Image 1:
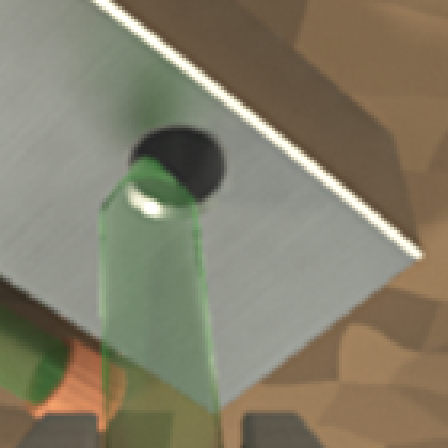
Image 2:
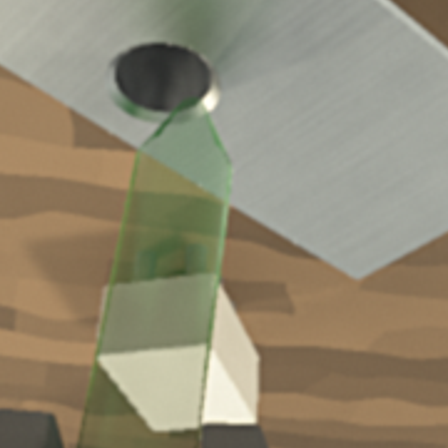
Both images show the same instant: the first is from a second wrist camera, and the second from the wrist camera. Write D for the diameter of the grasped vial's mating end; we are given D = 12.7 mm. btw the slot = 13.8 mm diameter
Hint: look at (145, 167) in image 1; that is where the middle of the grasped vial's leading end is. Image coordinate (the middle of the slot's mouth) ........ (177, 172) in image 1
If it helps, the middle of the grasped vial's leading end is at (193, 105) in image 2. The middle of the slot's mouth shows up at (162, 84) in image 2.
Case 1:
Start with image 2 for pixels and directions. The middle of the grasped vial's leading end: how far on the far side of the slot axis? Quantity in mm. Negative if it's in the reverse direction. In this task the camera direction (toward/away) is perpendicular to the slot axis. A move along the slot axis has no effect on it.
2

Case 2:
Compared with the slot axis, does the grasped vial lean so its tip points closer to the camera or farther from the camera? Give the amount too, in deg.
1° farther

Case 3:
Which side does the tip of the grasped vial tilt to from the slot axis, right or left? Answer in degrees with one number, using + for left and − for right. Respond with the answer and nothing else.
-3

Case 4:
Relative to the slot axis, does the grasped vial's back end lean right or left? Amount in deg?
3° left
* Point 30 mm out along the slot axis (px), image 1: (178, 312)
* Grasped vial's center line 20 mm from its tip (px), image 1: (151, 259)
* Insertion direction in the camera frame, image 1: [0.00, -0.71, 0.70]
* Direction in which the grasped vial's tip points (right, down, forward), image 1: [-0.05, -0.73, 0.69]
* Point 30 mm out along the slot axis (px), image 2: (142, 264)
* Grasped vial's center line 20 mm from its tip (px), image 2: (175, 218)
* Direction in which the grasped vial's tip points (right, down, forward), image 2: [0.12, -0.68, 0.72]
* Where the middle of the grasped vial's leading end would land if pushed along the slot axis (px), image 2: (194, 96)
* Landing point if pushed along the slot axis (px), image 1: (145, 160)
